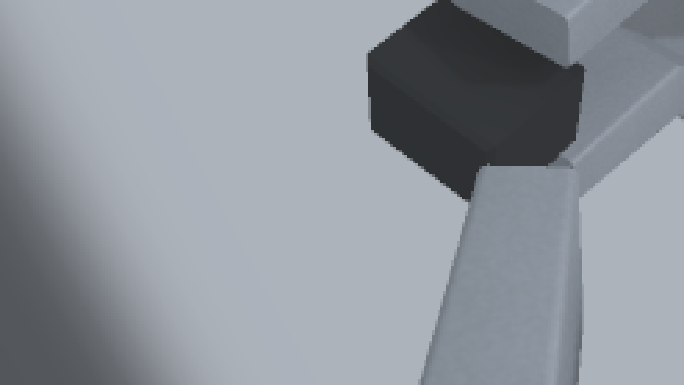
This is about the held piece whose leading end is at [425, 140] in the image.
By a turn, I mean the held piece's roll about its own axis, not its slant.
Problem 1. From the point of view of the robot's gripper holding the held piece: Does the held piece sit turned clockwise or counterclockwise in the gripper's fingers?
counterclockwise
